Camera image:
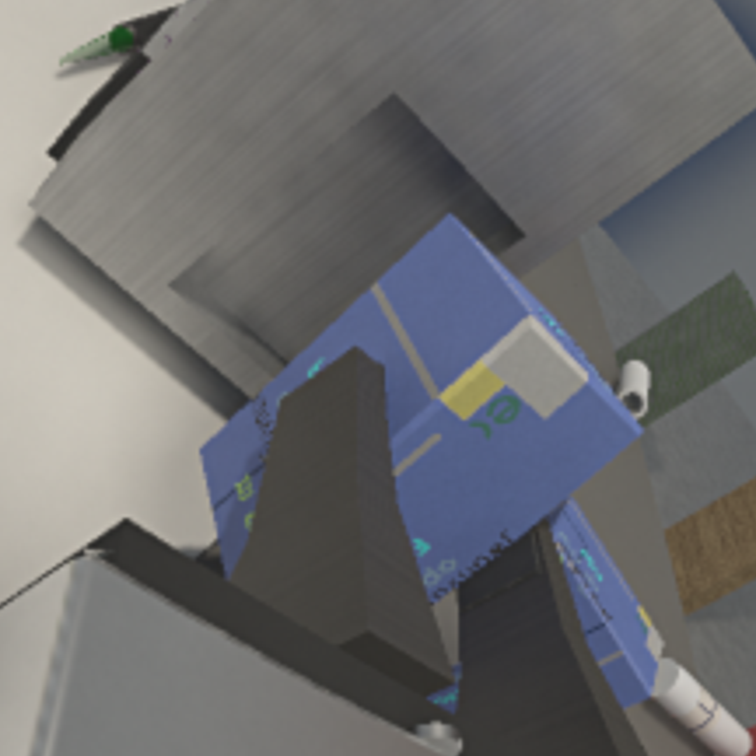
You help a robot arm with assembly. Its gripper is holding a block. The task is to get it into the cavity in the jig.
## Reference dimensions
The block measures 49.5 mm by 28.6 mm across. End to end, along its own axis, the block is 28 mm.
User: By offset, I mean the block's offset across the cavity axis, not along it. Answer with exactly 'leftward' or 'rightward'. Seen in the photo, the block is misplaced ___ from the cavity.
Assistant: rightward
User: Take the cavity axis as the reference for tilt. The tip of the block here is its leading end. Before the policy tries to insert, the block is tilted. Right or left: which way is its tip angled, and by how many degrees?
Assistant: Left, 18 degrees
